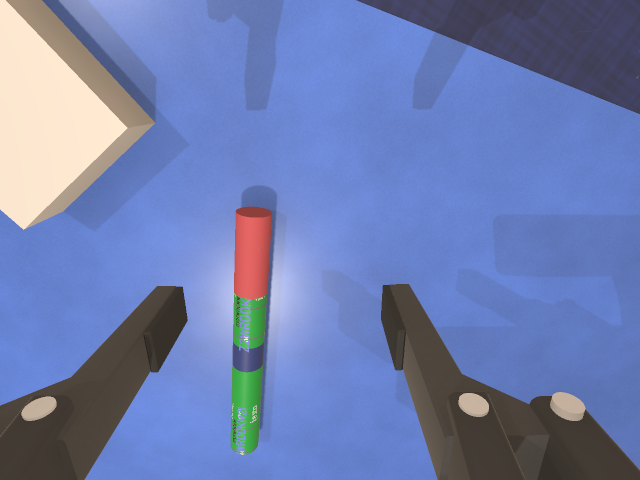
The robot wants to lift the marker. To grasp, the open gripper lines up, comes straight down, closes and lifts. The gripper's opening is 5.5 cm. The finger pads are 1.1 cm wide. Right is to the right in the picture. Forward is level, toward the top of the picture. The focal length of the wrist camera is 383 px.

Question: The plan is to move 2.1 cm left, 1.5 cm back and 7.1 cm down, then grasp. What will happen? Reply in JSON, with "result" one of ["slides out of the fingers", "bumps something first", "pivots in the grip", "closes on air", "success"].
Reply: {"result": "success"}

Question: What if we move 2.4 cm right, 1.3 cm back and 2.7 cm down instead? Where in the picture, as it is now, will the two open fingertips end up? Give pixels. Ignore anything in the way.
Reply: [280, 295] and [433, 294]

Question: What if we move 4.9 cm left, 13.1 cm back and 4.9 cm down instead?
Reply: [154, 473] and [259, 472]
